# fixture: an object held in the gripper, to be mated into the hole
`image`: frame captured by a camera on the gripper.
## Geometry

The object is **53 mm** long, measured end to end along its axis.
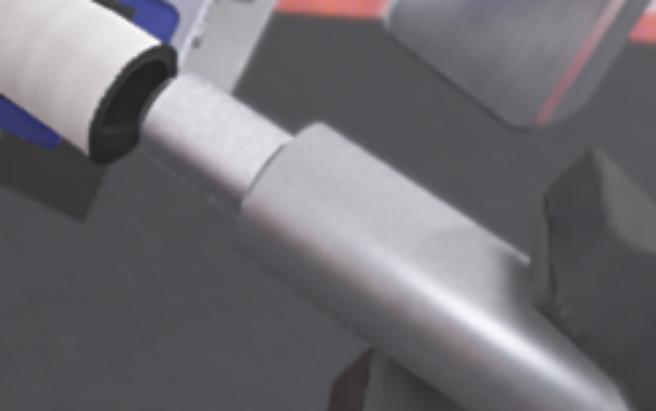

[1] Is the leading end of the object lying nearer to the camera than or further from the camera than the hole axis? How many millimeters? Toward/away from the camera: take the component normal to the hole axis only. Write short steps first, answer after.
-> Tip at (159, 106), hole at (134, 104)
Gap along the axis ≈ 1.5 mm
Pushed straight in, it lands at (147, 98)
Its miss has a component of 7.7 px further from the camera
Scale that way ≈ 4.63 px/mm
Offset = 7.7 / 4.63 = 1.7 mm
Answer: 1.7 mm further

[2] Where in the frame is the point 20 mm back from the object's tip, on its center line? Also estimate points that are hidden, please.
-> (337, 226)

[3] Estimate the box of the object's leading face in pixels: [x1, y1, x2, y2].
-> [137, 78, 181, 135]

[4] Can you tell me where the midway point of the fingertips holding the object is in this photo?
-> (508, 307)

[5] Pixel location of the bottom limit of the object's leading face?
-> (141, 134)

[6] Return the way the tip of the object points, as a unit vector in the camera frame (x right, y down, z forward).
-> [-0.83, -0.54, 0.14]
